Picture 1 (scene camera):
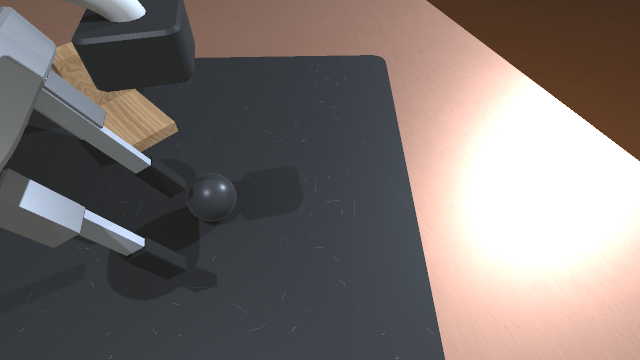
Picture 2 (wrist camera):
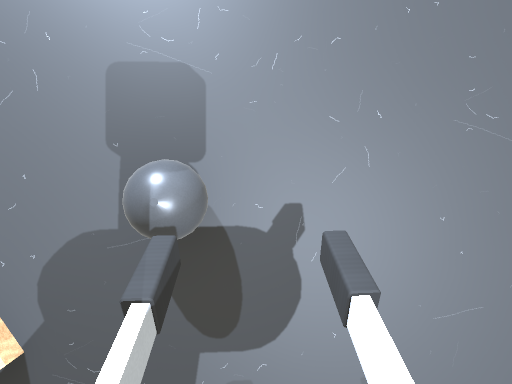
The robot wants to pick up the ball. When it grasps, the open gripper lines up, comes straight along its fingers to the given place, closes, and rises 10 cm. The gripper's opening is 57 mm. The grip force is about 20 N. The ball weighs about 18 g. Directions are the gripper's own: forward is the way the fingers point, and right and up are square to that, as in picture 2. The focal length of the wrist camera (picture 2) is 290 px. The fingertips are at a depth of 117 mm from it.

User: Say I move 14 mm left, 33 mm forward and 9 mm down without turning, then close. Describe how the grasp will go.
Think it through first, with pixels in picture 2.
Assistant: Open fingertips: [166, 225] and [276, 222]
Their height above the table: 8 mm
Way in: a finger hits the ball at [151, 236].
Answer: A finger hits the ball on the way in.

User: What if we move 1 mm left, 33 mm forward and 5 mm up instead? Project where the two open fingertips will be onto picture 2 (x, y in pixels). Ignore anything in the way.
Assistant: [190, 202] and [304, 199]

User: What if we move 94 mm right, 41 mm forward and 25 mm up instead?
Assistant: [379, 154] and [491, 152]

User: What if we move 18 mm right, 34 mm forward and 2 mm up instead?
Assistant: [229, 205] and [341, 202]
